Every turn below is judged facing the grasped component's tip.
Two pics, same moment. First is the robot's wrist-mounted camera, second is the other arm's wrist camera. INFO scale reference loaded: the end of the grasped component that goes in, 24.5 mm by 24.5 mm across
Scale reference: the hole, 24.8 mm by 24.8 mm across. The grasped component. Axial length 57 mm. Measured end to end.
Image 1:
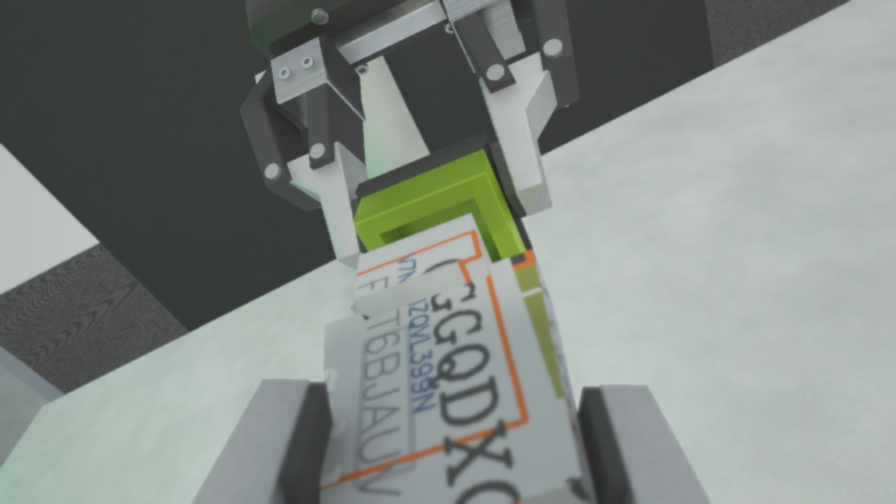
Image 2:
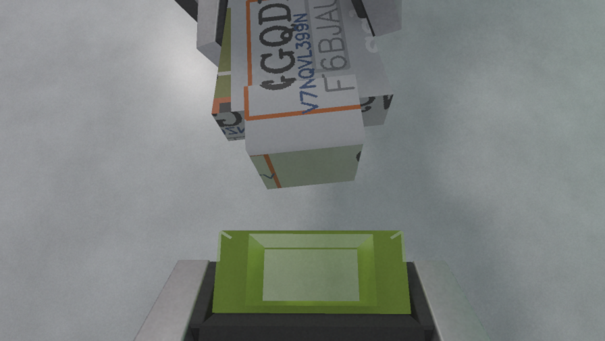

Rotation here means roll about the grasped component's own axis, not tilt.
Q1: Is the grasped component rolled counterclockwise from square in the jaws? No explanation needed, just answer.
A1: No
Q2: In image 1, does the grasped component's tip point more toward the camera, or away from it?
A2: Away
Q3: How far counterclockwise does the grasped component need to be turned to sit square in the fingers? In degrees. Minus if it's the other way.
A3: 22
